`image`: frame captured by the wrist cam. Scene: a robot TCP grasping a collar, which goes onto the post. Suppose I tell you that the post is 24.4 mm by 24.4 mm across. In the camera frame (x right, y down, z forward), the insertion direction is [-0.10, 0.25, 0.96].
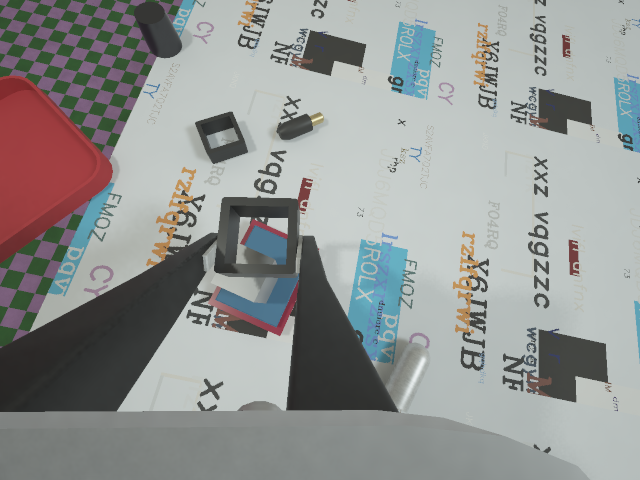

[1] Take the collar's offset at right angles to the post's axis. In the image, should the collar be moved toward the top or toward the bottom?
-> Bottom
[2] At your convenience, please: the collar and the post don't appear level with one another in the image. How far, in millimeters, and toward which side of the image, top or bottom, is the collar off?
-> Toward the top, 11.0 mm
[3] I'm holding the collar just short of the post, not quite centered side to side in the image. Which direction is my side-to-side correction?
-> Leftward.
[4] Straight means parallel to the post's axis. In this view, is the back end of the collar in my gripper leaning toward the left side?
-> Yes
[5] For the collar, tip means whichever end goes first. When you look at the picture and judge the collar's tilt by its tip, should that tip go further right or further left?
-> The tip should go further left.
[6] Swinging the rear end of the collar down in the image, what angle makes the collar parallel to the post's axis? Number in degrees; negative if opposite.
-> 0
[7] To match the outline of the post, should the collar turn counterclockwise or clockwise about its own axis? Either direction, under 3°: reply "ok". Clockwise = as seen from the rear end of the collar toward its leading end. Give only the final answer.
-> clockwise
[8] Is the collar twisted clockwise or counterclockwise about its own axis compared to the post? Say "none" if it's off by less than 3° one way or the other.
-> counterclockwise
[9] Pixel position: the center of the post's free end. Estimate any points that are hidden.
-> (243, 270)
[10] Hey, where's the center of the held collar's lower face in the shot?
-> (264, 242)
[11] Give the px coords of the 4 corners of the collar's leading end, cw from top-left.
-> (232, 209), (300, 210), (297, 278), (226, 277)
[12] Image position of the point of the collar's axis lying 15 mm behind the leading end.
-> (257, 234)
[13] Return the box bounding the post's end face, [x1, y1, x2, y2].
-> [210, 240, 274, 302]
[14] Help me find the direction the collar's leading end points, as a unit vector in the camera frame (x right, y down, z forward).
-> [-0.03, 0.25, 0.97]
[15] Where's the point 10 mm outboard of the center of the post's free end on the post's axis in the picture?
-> (239, 268)
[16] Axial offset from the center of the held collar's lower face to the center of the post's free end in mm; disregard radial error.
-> Unclear when looking along the axis: roughly 8 to 24 mm. A look from the side would help.
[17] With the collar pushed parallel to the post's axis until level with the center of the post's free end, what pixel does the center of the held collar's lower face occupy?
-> (268, 250)
